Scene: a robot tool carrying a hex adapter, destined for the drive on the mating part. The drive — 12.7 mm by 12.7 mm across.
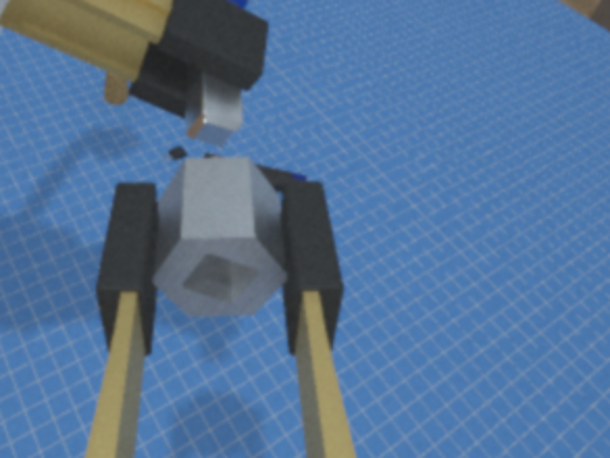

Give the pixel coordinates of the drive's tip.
(213, 134)

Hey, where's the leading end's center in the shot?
(218, 196)

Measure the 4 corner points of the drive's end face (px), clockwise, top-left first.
(205, 119), (239, 129), (221, 149), (188, 139)

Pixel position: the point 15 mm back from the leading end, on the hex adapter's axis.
(219, 241)

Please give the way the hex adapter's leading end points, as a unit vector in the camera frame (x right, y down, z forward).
[-0.01, -0.59, 0.81]

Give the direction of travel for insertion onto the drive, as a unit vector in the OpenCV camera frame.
[-0.01, -0.79, 0.61]

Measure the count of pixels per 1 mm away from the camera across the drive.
2.1

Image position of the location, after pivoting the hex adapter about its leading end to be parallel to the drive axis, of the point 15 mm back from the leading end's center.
(219, 250)

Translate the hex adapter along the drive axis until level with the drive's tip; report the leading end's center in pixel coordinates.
(218, 129)

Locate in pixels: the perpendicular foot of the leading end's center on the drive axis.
(213, 201)

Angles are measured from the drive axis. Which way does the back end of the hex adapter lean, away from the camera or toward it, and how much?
Toward the camera, 16 degrees.

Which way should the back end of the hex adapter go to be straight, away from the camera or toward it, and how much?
Away from the camera, 16 degrees.

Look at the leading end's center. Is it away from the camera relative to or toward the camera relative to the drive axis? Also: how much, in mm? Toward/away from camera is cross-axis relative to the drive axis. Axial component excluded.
3 mm toward

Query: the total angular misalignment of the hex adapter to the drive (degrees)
16
